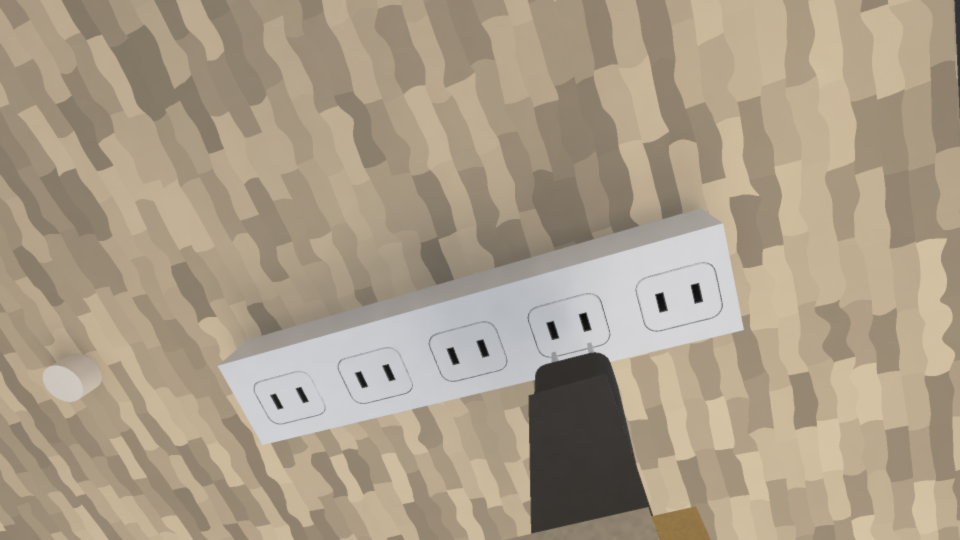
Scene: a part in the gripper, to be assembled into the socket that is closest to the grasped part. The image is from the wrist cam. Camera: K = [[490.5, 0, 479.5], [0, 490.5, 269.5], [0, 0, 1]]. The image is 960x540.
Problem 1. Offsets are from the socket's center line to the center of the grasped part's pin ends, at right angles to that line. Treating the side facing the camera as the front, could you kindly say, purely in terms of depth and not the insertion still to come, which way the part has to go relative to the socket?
Toward the front
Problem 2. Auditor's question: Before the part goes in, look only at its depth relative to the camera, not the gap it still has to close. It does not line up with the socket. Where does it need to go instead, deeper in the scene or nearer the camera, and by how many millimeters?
Nearer the camera, 1.8 mm
